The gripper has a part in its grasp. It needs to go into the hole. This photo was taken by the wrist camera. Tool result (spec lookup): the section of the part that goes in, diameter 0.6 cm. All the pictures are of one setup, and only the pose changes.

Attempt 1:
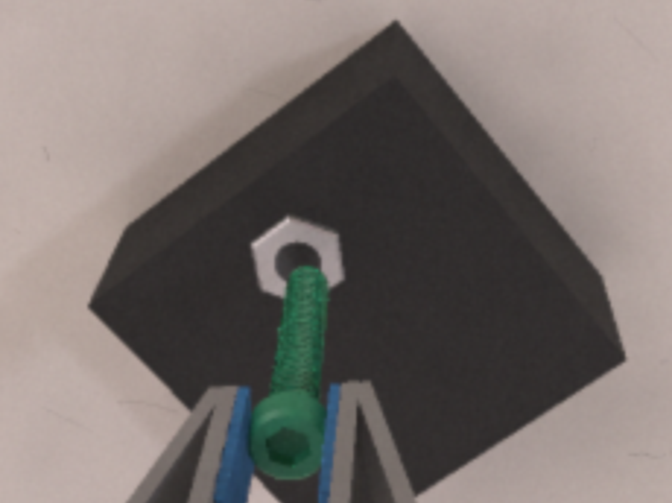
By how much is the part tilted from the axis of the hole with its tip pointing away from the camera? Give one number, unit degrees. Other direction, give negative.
0
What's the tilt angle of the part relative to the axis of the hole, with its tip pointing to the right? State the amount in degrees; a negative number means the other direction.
-1
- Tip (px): (307, 284)

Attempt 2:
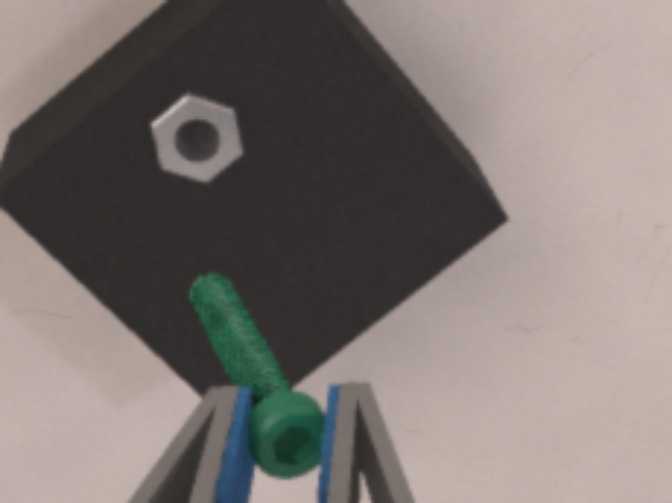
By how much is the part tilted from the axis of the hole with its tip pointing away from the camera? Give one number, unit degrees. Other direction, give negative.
0
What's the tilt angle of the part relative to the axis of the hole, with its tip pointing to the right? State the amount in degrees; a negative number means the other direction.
-12
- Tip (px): (210, 292)
